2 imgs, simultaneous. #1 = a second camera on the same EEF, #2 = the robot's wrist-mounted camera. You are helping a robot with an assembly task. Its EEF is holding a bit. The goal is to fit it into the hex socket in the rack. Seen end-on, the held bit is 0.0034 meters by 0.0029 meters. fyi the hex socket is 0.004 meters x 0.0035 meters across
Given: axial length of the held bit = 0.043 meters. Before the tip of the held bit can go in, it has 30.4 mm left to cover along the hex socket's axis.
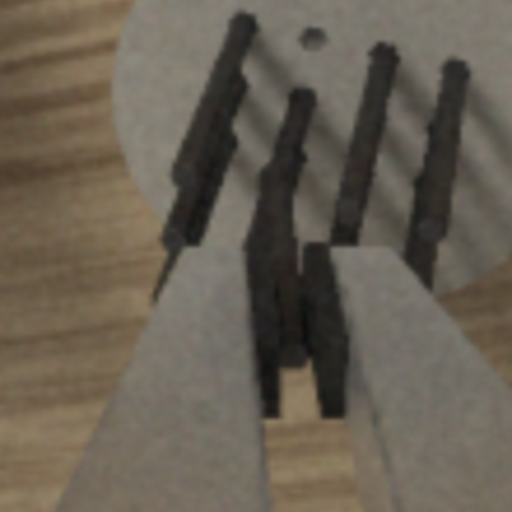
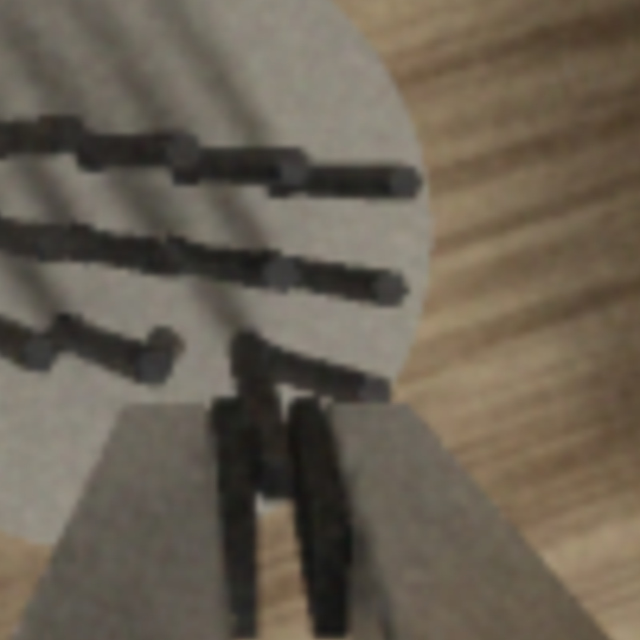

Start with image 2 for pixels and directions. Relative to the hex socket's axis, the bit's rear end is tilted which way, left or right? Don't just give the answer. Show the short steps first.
Tip at [247, 346]
30 mm back along its center line: [266, 434]
If it were straight, that would be at [349, 378]
The difference has a component of 79.8 px left
At about 13.8 px/mm, that's 79.8 / 13.8 = 5.8 mm
Its rear end leans asin(5.8 / 30) = 11° that way, so its tip points right
Final answer: Left
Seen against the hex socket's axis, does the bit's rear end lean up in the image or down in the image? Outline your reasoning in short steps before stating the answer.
Tip at [247, 346]
30 mm back along its center line: [266, 434]
If it were straight, that would be at [349, 378]
The difference has a component of 56.0 px down in the image
At about 14.26 px/mm, that's 56.0 / 14.26 = 3.9 mm
Its rear end leans asin(3.9 / 30) = 7° that way, so its tip points up in the image
Final answer: Down
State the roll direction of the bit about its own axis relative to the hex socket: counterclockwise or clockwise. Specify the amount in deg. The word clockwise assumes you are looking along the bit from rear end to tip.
Unclear from this view: somewhere between 1° clockwise and 41° counterclockwise. A closer look or another angle would help.
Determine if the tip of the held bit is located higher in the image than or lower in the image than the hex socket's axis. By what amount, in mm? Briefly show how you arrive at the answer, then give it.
Tip at [247, 346], hex socket at [163, 345]
Gap along the axis ≈ 30.4 mm
Pushed straight in, it lands at [169, 323]
Its miss has a component of 22.5 px up in the image
Scale that way ≈ 10.64 px/mm
Offset = 22.5 / 10.64 = 2.1 mm
Final answer: Higher, 2.1 mm
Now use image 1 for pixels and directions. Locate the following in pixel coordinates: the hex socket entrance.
[314, 41]
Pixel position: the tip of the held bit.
[272, 174]
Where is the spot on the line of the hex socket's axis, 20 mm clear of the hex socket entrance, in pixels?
[291, 114]
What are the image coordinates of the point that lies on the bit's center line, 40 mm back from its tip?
[292, 342]
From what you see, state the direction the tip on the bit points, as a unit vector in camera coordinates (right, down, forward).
[0.02, -0.44, 0.90]
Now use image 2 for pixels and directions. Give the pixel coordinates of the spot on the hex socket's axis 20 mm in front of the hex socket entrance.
[211, 362]
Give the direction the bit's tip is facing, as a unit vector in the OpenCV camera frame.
[0.02, -0.25, 0.97]
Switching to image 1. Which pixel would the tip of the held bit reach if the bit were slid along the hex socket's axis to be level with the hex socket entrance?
[309, 55]
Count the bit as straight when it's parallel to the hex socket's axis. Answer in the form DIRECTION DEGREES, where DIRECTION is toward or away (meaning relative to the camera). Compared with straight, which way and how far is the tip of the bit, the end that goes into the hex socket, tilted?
away 10
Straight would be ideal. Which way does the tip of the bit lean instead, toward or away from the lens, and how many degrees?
Away from the lens, 10°
